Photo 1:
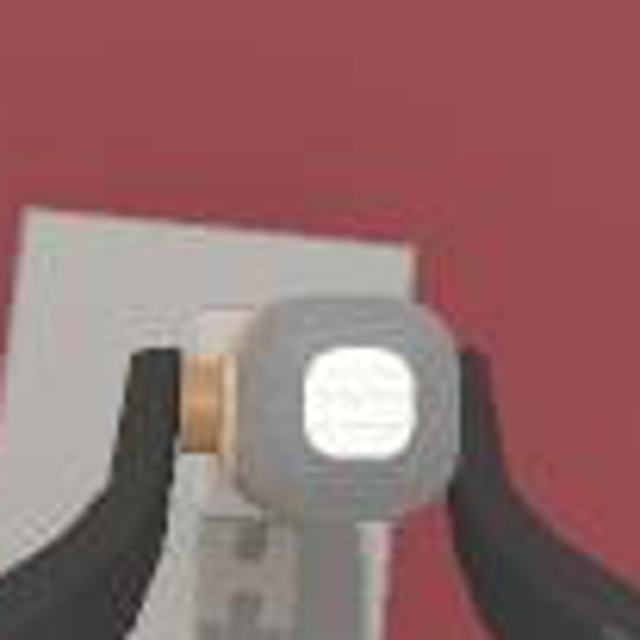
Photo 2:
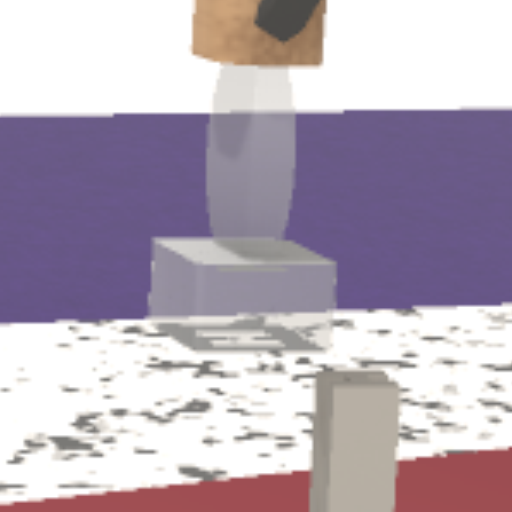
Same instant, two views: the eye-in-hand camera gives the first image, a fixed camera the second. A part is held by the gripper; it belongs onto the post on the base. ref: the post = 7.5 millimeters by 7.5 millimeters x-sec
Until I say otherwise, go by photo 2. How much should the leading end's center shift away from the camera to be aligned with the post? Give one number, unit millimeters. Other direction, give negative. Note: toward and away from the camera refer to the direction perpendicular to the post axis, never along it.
1.2

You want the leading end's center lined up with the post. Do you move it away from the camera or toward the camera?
Away

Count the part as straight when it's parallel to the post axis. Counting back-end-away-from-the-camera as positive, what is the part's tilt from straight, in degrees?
2.6 degrees

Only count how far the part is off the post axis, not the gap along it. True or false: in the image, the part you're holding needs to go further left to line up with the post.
False

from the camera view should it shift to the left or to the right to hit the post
to the right
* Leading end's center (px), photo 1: [294, 413]
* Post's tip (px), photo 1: [248, 576]
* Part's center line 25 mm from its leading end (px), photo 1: [313, 410]
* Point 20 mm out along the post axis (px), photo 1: [247, 585]
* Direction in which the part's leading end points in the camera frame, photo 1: [-0.06, 0.18, 0.98]
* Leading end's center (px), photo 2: [238, 338]
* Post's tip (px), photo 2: [358, 378]
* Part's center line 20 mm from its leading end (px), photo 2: [250, 150]
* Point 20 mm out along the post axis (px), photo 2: [367, 194]
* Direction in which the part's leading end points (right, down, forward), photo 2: [-0.07, 0.95, 0.31]
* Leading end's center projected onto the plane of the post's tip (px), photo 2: [237, 375]
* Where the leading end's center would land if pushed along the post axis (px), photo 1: [293, 415]

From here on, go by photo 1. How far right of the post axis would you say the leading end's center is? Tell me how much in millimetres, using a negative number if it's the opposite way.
3.6

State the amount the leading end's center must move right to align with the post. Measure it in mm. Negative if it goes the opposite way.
-3.6

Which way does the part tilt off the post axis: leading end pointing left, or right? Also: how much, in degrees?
1.9 degrees left

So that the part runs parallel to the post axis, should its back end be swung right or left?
Left
